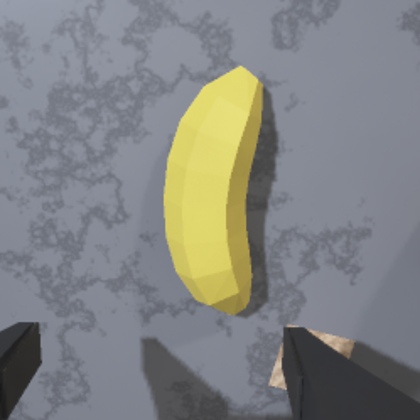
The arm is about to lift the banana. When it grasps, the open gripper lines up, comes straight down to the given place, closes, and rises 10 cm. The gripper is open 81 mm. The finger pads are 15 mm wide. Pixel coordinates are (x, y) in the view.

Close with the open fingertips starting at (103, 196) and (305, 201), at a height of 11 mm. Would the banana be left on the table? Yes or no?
No
